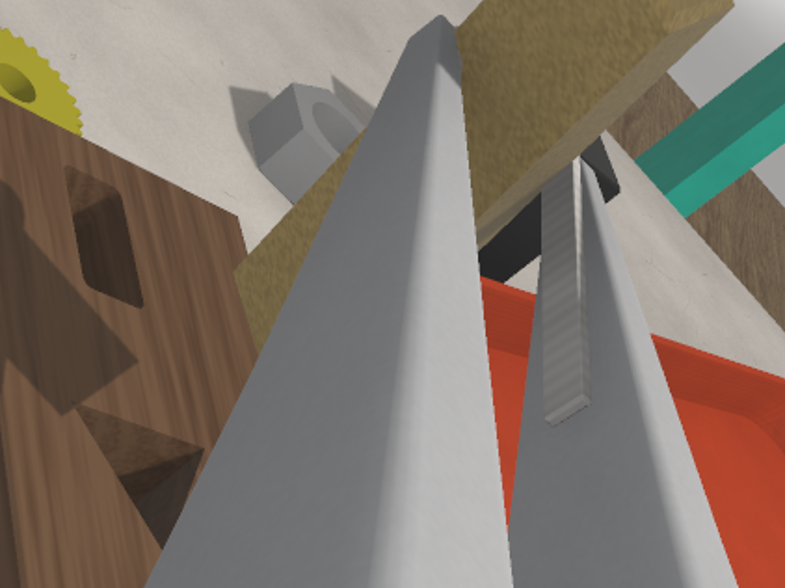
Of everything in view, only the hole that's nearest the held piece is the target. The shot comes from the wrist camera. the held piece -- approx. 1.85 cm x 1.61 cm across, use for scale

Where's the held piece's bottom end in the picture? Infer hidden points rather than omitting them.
[287, 352]
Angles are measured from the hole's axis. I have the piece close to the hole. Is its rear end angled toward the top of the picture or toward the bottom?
Top
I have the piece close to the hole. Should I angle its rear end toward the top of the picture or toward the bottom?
Bottom
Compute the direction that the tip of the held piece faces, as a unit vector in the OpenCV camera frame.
[-0.61, 0.60, 0.51]
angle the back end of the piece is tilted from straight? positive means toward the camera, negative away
+10°
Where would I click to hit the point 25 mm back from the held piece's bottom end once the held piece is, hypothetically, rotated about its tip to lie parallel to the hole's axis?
[454, 217]
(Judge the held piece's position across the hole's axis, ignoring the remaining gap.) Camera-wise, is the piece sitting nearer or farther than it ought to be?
farther
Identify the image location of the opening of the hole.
[148, 467]
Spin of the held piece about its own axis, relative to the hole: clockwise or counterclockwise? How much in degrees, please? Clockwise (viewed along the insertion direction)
24° clockwise
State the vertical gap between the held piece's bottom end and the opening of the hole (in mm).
23
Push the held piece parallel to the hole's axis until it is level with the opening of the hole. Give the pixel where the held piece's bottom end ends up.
[150, 463]
